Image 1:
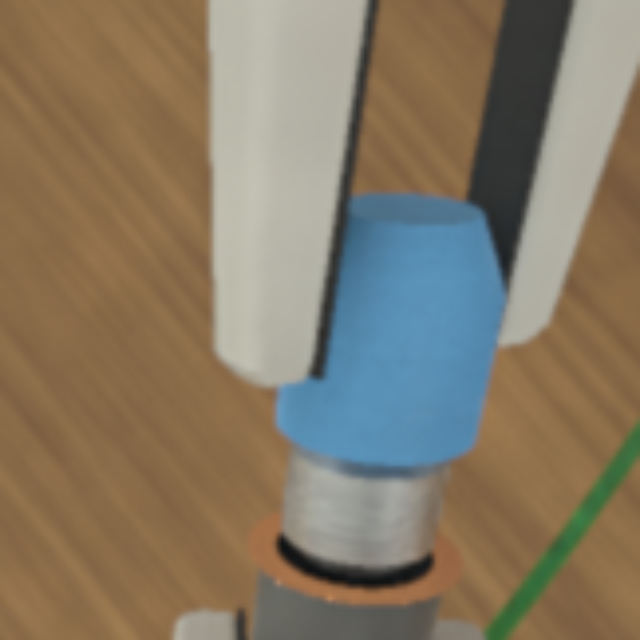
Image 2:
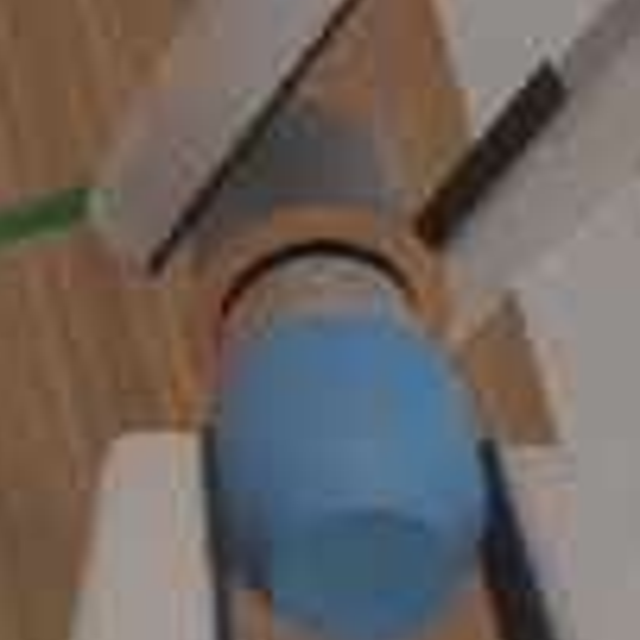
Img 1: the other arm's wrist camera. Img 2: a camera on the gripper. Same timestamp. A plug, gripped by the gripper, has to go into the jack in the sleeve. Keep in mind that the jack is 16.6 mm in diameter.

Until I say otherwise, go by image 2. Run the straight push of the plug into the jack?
Yes. It's lined up and straight, so slide it straight in.
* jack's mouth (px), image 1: (353, 550)
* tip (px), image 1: (354, 549)
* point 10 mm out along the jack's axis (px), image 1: (368, 463)
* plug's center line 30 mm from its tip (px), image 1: (401, 260)
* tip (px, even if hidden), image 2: (316, 325)
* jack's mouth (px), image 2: (316, 324)
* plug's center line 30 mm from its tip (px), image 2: (354, 540)
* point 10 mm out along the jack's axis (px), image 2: (327, 388)
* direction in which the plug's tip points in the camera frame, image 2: [0.07, -0.60, 0.80]
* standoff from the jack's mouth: 0.2 mm
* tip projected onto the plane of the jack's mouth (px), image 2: (316, 324)
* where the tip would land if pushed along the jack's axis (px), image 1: (353, 550)
